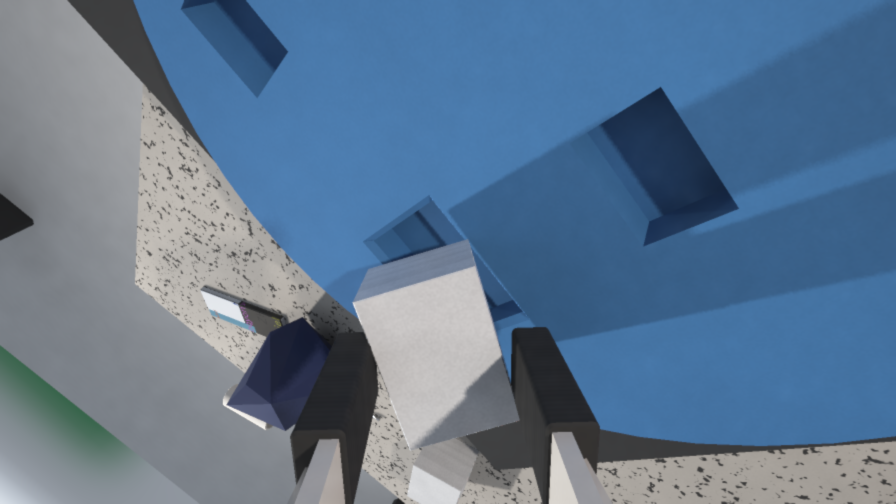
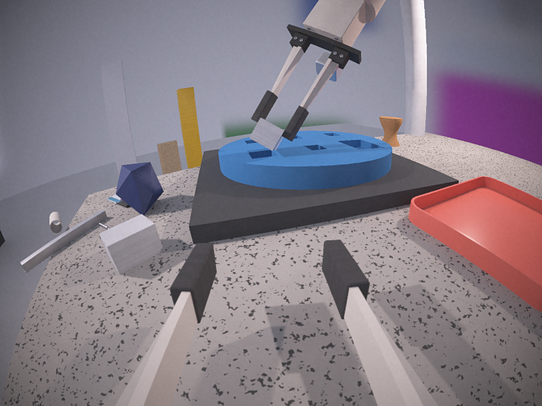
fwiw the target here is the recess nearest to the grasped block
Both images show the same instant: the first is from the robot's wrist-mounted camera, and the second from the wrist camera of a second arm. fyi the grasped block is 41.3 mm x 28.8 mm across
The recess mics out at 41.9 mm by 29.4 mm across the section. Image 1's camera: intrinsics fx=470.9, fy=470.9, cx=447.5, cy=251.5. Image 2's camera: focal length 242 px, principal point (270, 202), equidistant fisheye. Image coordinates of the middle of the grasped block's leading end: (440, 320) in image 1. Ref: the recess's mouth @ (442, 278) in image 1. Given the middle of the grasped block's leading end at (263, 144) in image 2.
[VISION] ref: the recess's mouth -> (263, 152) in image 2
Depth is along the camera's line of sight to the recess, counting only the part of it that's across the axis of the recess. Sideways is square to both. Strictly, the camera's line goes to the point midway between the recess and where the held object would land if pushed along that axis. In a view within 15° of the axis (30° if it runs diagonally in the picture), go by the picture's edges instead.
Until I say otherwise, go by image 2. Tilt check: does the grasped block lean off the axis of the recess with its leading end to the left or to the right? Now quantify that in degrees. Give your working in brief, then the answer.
Leading end at (263, 144)
20 mm back along its center line: (272, 129)
If it were straight, that would be at (262, 127)
The difference has a component of 9.8 px to the right
At about 0.88 px/mm, that's 9.8 / 0.88 = 11.1 mm
Its tail end leans asin(11.1 / 20) = 34° that way, so its leading end points to the left
=> 34 deg left

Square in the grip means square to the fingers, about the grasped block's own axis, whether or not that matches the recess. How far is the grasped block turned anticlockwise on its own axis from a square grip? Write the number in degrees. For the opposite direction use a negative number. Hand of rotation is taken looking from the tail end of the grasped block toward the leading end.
16

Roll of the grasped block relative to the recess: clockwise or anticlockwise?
Clockwise

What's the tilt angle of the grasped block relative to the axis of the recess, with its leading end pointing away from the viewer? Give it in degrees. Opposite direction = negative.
-5

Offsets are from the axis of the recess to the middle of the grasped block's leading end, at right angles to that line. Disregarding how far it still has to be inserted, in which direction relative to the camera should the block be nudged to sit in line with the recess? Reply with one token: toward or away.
away

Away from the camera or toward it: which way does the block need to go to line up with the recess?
away
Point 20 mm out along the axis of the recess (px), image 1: (410, 322)
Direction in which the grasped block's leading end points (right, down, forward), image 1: [-0.02, -0.27, 0.96]
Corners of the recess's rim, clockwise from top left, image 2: (248, 150), (271, 148), (279, 155), (253, 158)
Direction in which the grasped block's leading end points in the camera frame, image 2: [-0.49, 0.83, 0.27]
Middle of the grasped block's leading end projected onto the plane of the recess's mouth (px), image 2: (264, 154)
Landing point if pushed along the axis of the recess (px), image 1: (456, 295)

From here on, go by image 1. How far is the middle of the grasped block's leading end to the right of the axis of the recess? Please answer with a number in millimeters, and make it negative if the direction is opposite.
6.4

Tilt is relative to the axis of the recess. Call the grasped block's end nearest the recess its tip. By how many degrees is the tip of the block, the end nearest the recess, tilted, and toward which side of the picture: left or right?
12° to the left
